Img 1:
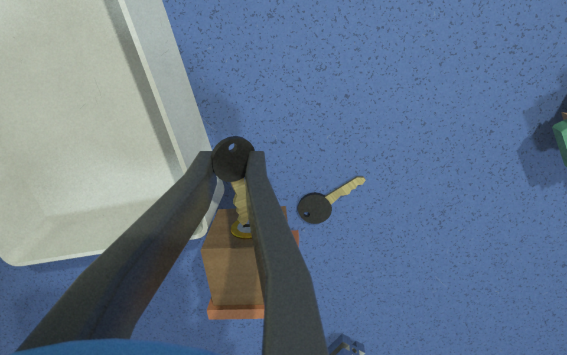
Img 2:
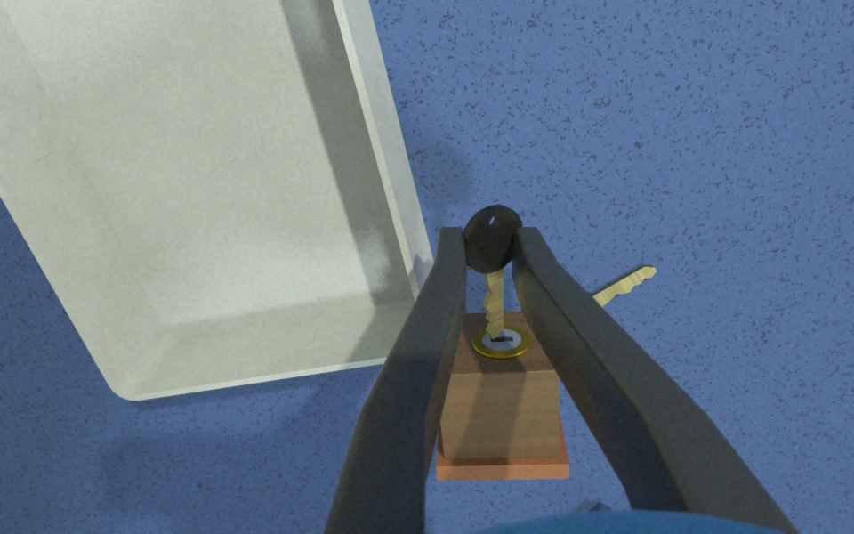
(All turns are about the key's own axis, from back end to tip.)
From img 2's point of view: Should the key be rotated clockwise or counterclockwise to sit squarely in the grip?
Clockwise
